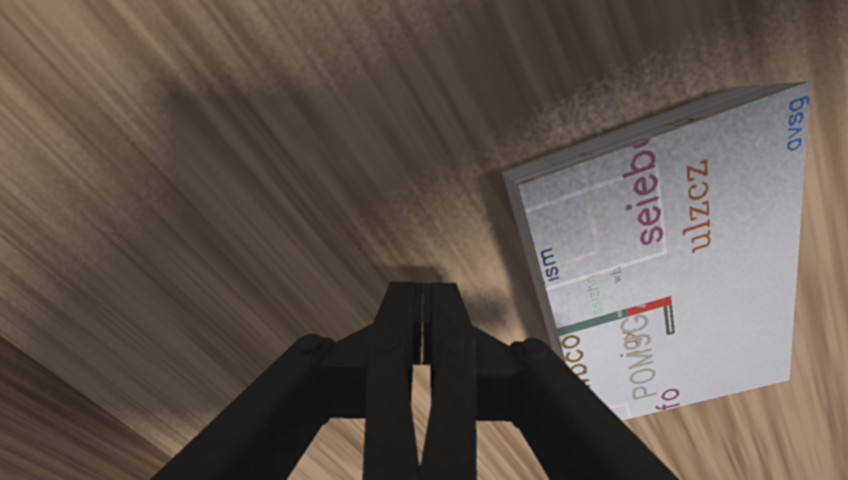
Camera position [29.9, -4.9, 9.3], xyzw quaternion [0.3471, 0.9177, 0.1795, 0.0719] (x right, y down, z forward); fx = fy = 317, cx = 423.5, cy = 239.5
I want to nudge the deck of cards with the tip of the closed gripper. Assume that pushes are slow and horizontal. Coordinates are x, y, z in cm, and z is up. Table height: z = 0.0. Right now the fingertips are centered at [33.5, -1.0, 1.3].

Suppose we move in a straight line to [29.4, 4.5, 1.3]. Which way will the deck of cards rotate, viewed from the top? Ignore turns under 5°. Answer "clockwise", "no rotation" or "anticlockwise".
anticlockwise

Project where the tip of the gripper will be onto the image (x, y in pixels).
[640, 340]

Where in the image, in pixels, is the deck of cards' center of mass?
[650, 279]

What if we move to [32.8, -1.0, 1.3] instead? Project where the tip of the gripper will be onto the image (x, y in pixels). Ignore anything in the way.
[439, 290]

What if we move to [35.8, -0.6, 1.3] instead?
[377, 350]

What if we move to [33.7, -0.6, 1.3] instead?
[427, 315]
